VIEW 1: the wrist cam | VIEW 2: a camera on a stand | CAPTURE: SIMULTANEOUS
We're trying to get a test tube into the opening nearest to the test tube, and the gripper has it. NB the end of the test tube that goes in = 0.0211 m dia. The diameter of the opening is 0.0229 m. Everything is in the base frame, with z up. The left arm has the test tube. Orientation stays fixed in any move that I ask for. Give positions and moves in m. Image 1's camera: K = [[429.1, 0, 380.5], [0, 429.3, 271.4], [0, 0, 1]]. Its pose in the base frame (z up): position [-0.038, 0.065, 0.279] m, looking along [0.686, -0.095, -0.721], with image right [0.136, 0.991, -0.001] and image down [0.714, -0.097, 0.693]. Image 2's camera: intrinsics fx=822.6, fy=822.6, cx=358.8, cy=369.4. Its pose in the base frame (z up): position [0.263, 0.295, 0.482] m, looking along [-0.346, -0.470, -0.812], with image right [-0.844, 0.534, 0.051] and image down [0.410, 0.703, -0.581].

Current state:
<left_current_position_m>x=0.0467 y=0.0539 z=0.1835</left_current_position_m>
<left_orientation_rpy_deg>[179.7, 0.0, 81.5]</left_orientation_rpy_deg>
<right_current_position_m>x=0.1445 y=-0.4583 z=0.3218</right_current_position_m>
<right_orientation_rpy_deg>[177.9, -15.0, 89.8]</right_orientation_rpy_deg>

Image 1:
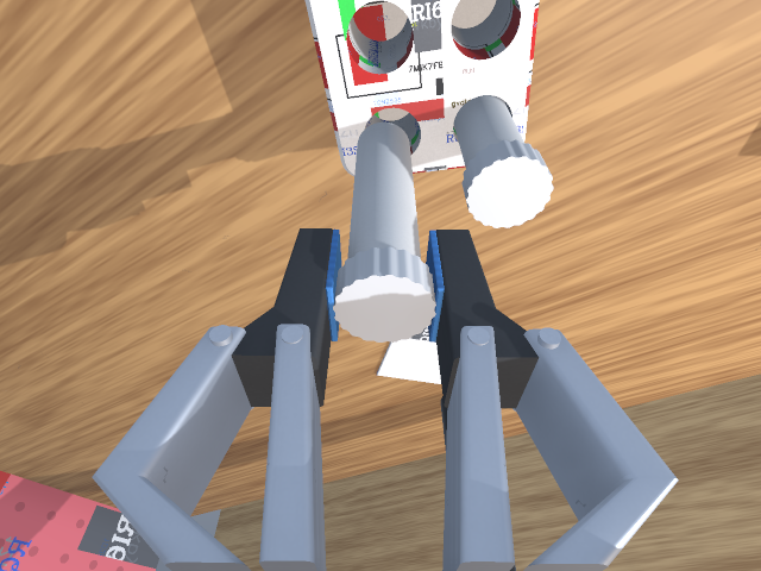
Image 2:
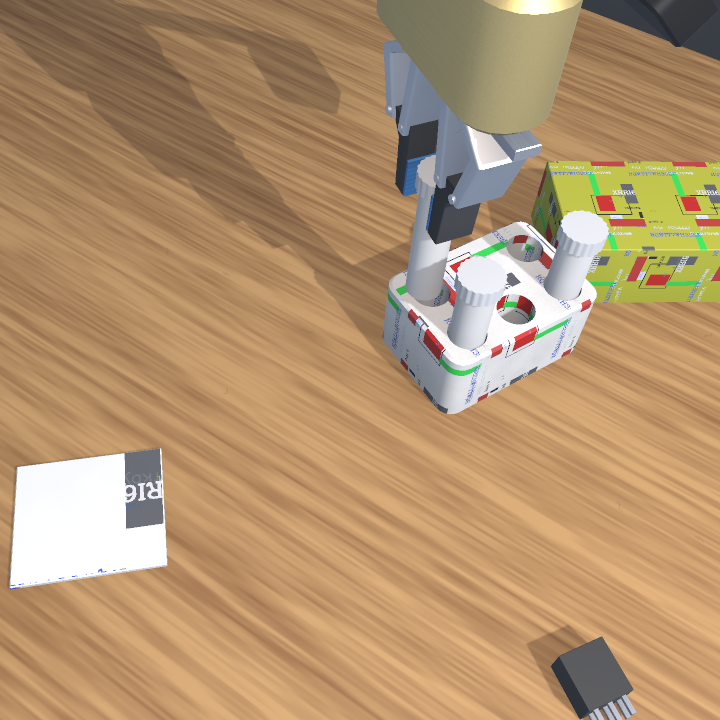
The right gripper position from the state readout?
x=0.1445 y=-0.4583 z=0.3218
